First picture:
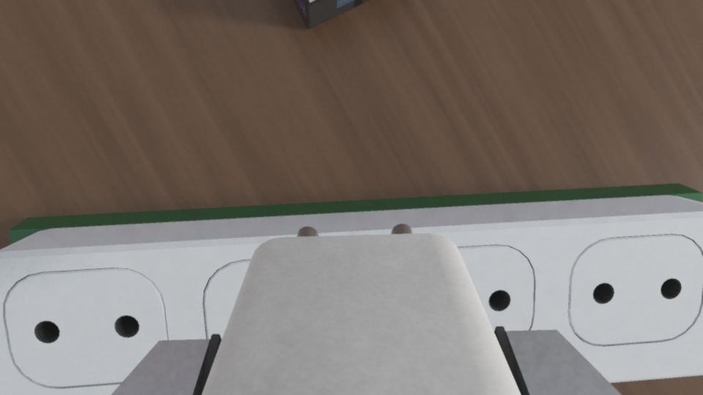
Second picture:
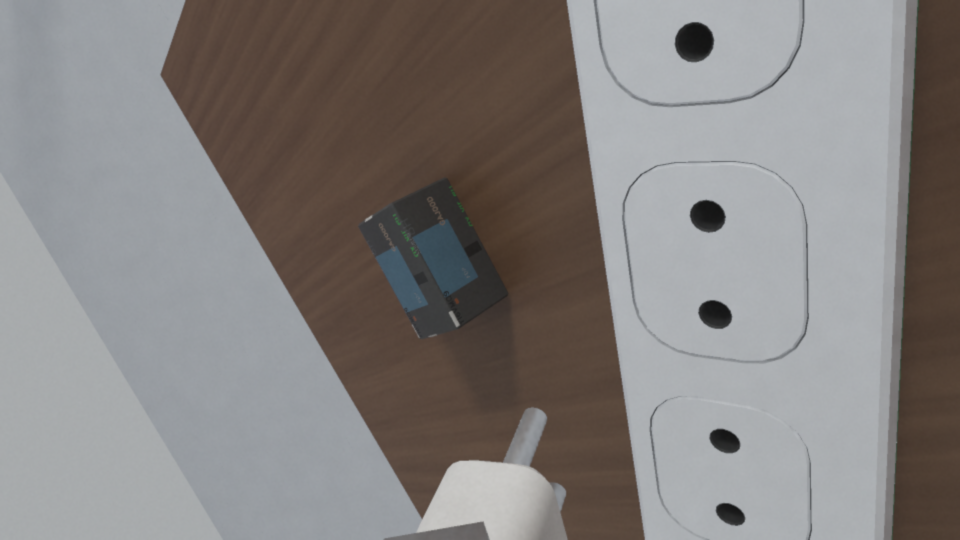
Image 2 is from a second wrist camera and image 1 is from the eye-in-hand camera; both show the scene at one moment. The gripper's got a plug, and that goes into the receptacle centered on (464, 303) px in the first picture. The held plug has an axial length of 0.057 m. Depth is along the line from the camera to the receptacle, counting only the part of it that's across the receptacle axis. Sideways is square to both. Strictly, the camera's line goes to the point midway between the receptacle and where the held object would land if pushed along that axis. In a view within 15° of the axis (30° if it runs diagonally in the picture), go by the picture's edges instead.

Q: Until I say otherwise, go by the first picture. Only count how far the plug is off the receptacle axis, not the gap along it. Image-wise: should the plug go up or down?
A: Down
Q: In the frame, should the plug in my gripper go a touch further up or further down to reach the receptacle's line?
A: down
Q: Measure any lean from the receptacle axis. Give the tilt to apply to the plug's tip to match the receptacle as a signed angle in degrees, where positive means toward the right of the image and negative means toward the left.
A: -4°
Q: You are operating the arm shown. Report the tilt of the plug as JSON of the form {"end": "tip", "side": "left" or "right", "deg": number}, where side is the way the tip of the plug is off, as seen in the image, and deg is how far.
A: {"end": "tip", "side": "right", "deg": 4}
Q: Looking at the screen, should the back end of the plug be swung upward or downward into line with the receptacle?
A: upward
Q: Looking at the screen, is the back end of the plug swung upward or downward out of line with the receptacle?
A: downward
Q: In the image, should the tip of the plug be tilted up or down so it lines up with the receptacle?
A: down
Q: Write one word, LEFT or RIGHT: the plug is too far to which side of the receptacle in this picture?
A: LEFT
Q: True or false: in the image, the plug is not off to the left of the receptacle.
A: False
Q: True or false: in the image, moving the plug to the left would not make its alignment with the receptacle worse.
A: False
